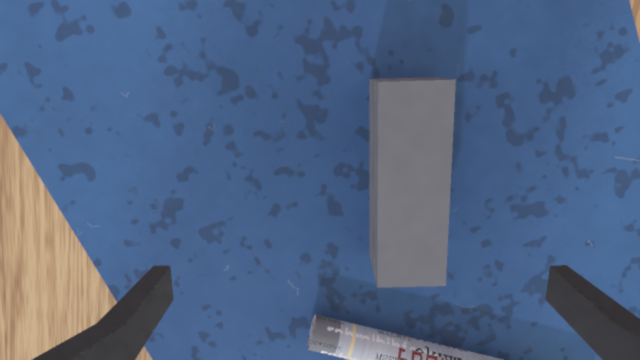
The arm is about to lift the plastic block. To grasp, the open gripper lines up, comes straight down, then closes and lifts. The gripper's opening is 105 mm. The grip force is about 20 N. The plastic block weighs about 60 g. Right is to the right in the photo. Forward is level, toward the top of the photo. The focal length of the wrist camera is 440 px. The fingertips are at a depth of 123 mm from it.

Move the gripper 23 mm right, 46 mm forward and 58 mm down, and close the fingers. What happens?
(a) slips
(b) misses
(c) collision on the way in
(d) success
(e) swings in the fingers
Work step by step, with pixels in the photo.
Open fingertips: (271, 101) and (547, 100)
Their height above the table: 19 mm
Way in: clear.
The fingers overlap it by 12 mm from their tips.
Width at the pads: 26 mm
Once gripped, the pads press on it head-on.
Weight: about 60 g
Center of mass: (406, 179), 32 mm horizontally from the middle of where it's gripped
The pads can hold that.
Answer: d

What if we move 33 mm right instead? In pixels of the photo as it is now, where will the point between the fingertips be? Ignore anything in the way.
(478, 283)
